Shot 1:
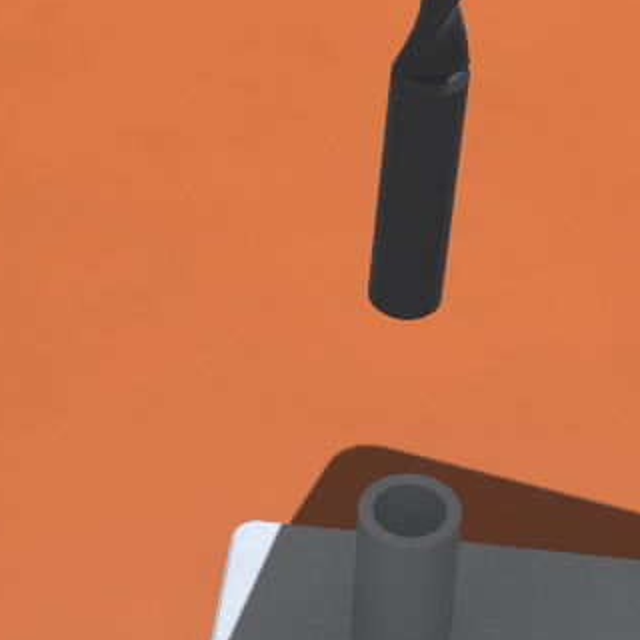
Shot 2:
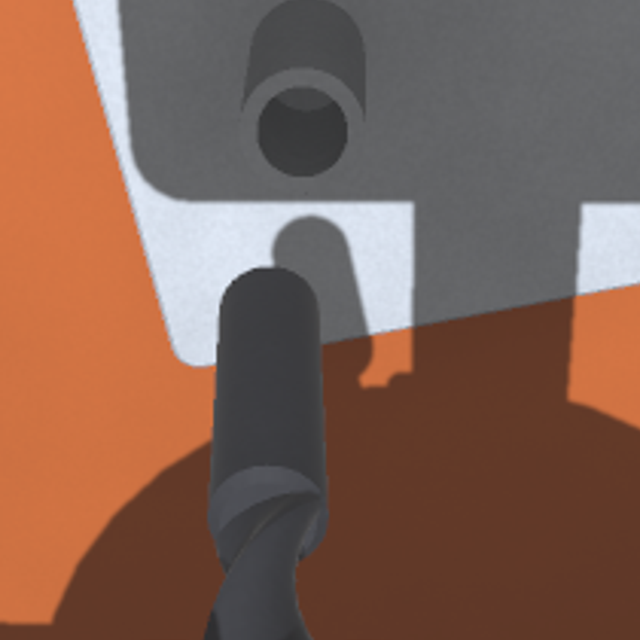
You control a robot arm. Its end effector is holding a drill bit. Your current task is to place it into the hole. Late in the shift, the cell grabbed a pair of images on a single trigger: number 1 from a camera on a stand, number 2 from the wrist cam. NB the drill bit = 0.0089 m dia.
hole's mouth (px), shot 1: (409, 510)
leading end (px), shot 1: (404, 299)
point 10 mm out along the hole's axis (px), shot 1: (413, 454)
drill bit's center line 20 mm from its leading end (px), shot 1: (418, 172)
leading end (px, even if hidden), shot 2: (269, 309)
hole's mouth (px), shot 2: (302, 132)
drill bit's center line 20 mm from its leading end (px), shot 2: (268, 419)
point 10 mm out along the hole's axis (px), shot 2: (299, 169)
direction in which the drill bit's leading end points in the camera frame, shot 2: [0.00, -0.64, 0.77]
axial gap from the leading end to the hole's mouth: 37 mm
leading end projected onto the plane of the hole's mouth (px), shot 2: (282, 152)
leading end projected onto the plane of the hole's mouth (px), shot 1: (389, 517)
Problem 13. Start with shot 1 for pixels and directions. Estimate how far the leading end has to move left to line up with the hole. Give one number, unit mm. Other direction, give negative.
-3
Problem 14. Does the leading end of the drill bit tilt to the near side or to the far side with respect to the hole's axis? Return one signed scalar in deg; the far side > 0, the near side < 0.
0
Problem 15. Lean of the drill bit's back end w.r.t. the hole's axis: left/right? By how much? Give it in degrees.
2° right
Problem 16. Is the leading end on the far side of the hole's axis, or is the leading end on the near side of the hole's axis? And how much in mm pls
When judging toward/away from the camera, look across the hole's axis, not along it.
1 mm to the near side
